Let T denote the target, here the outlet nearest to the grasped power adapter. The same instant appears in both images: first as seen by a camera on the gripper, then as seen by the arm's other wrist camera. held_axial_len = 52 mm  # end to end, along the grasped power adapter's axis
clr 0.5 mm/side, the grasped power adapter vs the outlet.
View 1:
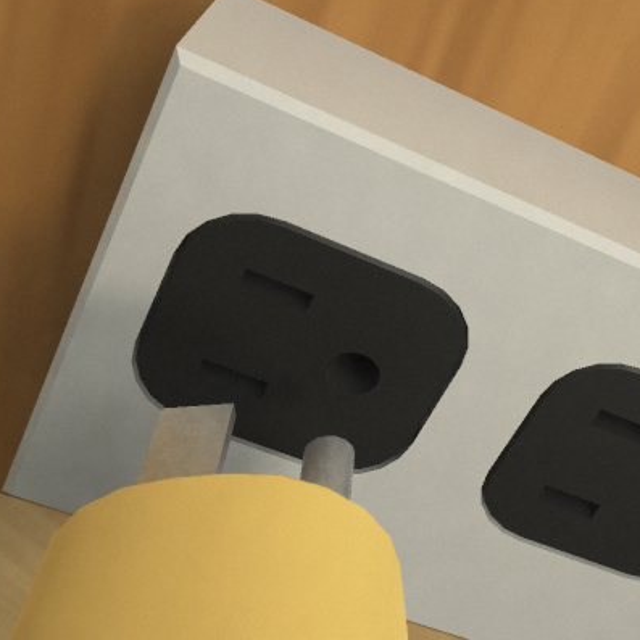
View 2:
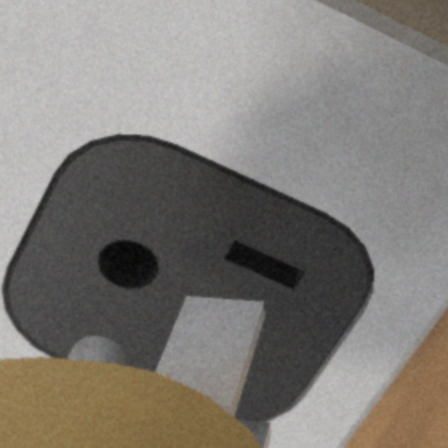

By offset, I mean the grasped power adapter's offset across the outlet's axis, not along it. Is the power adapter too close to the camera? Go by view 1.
No.

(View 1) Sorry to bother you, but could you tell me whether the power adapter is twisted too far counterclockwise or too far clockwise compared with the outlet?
Counterclockwise

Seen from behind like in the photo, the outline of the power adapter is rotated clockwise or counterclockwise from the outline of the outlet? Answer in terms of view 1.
counterclockwise

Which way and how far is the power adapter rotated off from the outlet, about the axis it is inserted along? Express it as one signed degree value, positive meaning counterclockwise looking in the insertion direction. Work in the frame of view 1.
+28°

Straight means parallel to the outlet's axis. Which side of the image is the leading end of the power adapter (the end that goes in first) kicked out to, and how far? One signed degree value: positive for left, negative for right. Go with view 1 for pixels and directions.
4°

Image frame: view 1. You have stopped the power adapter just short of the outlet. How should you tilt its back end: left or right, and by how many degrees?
Left, 4°

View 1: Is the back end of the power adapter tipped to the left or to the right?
right
